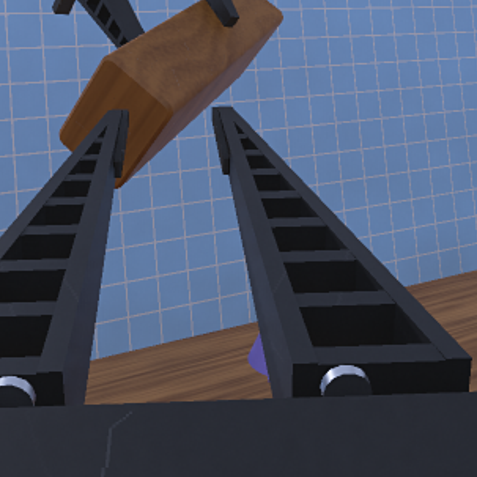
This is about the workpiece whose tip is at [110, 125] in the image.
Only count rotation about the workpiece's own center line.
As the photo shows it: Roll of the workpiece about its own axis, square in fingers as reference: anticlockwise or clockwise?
Clockwise
